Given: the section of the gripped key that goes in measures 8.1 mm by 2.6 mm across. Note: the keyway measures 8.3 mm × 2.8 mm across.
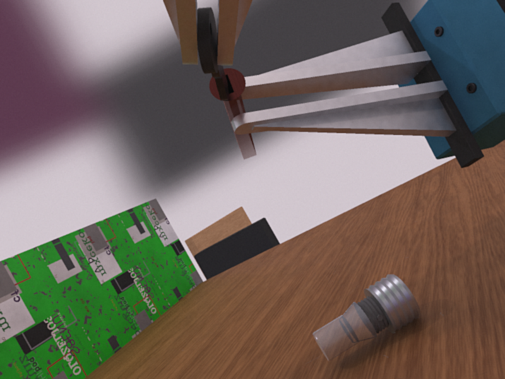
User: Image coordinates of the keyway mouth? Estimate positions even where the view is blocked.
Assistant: (227, 84)
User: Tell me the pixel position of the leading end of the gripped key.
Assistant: (225, 96)
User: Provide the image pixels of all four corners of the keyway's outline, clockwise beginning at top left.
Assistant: (220, 76), (227, 74), (234, 92), (227, 94)
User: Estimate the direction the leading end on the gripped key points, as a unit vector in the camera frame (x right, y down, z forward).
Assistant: [0.08, 0.24, 0.97]
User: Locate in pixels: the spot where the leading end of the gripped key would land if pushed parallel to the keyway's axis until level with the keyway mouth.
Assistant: (225, 97)
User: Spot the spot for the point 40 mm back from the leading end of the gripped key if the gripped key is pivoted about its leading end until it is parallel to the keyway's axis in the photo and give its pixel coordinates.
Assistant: (204, 31)
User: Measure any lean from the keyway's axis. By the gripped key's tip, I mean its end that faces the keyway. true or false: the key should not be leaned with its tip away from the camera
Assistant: true
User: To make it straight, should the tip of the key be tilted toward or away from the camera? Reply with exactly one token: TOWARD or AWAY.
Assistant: TOWARD
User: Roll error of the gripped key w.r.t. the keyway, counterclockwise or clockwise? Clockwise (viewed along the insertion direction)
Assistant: clockwise
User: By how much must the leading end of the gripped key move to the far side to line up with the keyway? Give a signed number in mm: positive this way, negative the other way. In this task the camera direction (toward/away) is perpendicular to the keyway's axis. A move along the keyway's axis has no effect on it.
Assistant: 4.9
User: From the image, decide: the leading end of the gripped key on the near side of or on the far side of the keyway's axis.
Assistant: near side
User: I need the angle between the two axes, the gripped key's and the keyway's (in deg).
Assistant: 4 degrees
